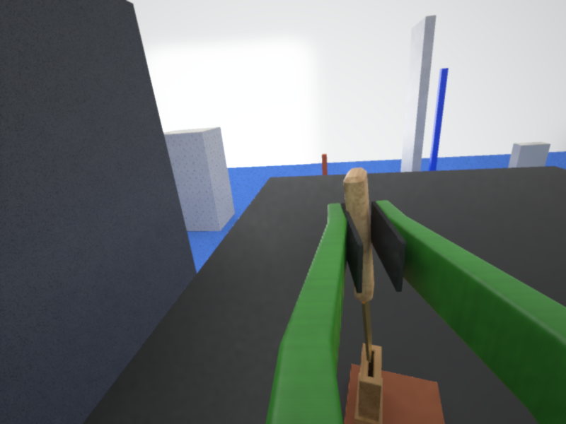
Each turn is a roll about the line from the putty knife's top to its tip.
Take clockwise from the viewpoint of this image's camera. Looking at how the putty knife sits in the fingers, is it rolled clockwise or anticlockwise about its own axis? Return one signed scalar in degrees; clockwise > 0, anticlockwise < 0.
18
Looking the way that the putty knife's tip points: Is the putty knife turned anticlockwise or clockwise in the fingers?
clockwise
